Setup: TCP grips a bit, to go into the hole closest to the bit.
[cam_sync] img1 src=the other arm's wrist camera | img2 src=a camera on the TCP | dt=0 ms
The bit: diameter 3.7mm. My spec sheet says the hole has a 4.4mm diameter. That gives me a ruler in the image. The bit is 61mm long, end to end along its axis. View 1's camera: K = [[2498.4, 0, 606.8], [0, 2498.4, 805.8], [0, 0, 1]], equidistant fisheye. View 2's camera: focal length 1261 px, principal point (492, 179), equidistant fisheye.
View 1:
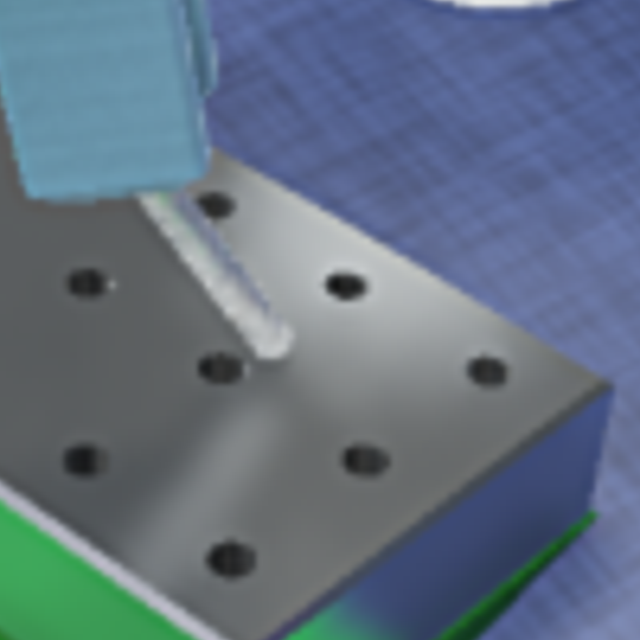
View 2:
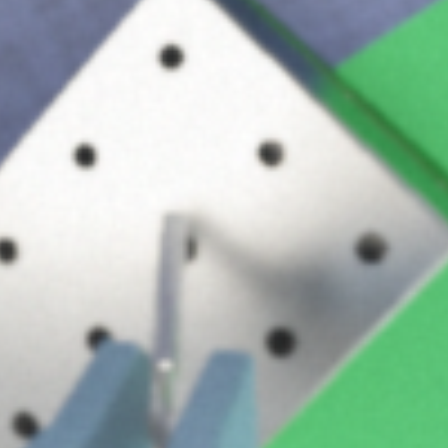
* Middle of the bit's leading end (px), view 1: (276, 345)
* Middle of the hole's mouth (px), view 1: (221, 368)
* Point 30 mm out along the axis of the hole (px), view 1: (239, 100)
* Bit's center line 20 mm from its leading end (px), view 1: (178, 215)
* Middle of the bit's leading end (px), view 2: (173, 216)
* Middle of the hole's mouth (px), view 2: (181, 249)
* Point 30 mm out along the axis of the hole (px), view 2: (110, 310)
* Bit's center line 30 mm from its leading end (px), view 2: (164, 392)
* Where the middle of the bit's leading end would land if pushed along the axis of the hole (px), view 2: (179, 212)
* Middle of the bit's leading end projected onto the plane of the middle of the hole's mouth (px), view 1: (274, 368)

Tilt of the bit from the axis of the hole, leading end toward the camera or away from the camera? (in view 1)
Away

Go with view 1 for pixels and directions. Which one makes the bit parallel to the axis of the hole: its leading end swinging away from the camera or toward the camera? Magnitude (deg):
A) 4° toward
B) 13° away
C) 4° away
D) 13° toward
D

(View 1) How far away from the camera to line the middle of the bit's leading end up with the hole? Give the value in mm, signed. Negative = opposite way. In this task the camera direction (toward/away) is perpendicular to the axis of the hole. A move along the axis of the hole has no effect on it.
-0.4
